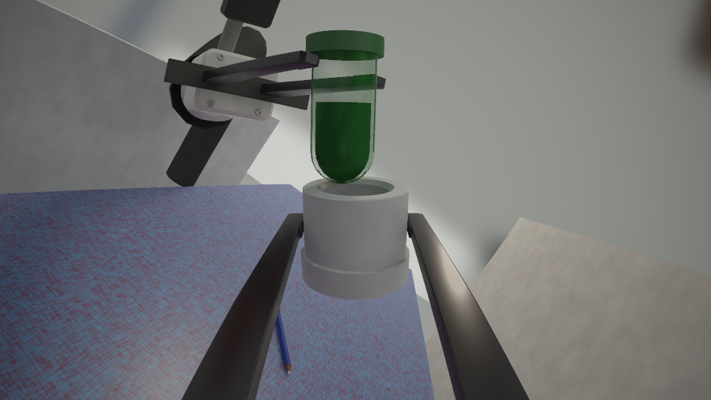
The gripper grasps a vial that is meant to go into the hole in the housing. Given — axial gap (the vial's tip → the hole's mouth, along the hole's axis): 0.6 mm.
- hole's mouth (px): (355, 186)
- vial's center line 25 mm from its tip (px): (343, 116)
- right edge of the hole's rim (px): (389, 186)
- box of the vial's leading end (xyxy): [335, 181, 348, 183]
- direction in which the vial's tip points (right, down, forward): [-0.03, 0.97, 0.24]
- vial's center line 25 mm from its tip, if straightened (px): (341, 116)

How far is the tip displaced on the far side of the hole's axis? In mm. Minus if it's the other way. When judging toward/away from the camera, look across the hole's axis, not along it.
4

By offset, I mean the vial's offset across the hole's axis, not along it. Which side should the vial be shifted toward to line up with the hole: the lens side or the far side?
the lens side

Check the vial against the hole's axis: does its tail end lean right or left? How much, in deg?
right, 1 deg

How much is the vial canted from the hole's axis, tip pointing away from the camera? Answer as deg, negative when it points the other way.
-1

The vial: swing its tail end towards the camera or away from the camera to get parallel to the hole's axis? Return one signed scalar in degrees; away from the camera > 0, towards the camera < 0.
-1
